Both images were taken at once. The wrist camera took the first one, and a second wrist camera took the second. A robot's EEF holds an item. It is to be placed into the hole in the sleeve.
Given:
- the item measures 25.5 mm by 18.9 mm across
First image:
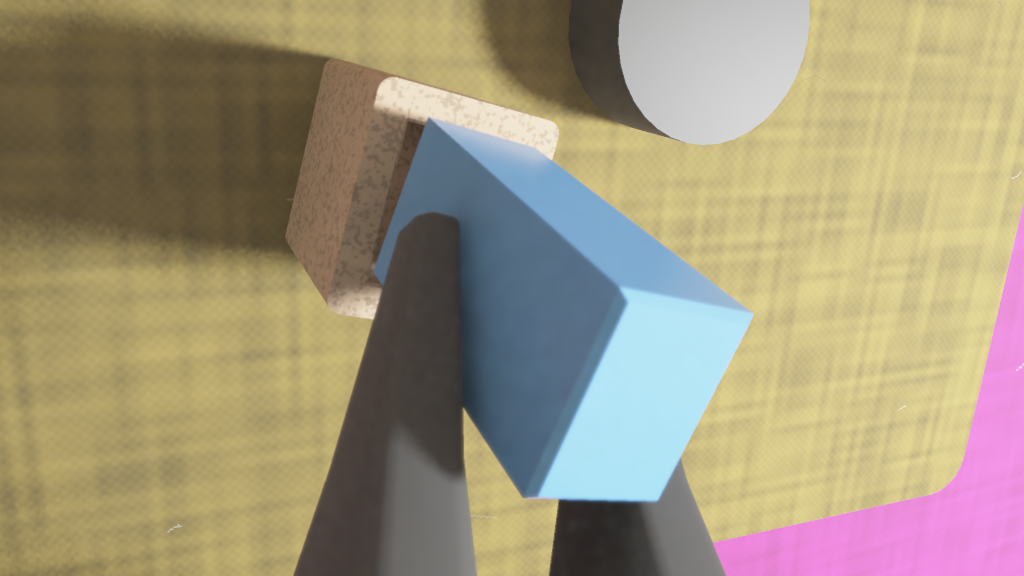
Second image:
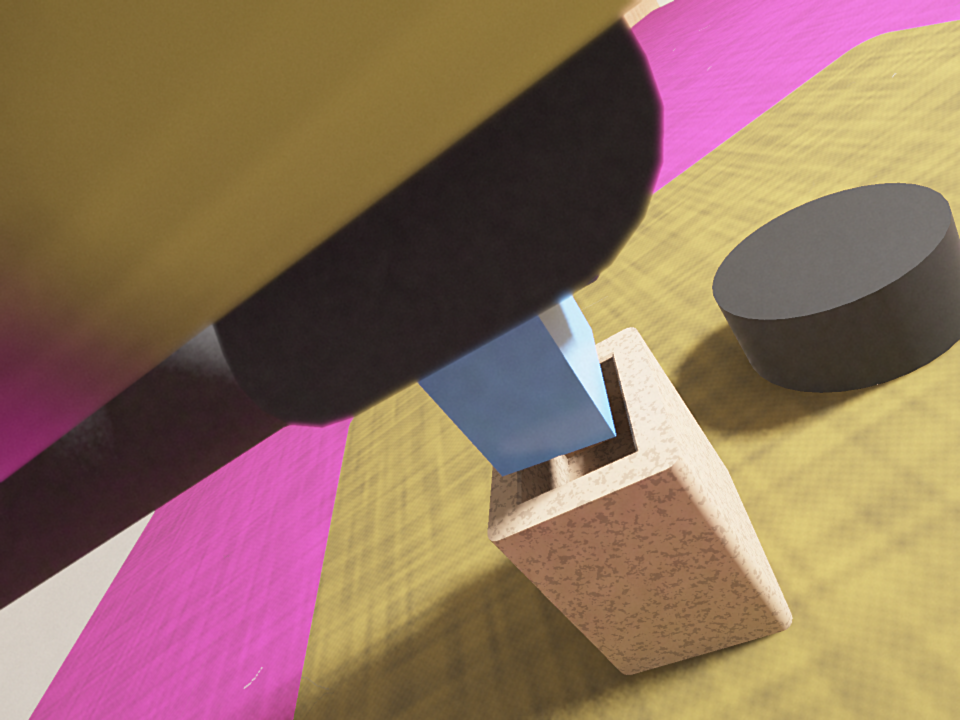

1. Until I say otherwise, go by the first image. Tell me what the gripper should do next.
Swing the item's back end 2° left and 10° up in the image, pivoting on its leading end. Move the item 2.4 mm down in the image. Then guide it straight in.
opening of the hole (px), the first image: [446, 215]
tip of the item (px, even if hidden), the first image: [452, 206]
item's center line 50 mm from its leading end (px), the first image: [616, 380]
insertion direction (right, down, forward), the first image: [-0.39, -0.30, 0.87]
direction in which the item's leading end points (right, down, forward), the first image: [-0.42, -0.46, 0.78]
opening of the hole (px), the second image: [568, 422]
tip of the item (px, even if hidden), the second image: [552, 401]
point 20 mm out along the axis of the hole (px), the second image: [501, 335]
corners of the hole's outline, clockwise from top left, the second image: [521, 401], [610, 354], [634, 450], [519, 501]
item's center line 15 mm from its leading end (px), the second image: [509, 341]
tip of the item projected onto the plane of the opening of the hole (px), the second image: [563, 416]
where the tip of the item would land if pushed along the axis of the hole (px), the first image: [444, 201]
